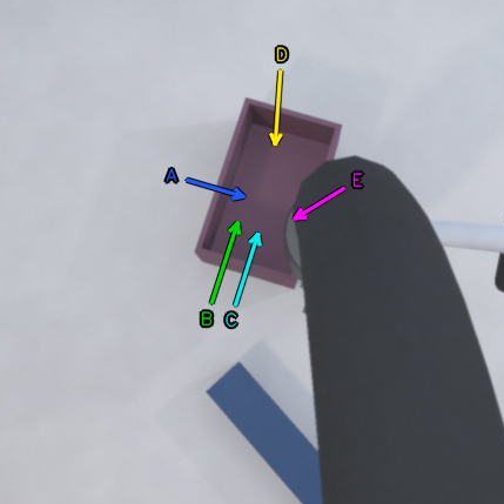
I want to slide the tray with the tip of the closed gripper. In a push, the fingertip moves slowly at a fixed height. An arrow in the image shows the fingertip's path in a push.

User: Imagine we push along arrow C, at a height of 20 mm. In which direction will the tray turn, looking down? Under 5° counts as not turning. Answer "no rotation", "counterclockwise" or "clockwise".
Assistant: no rotation
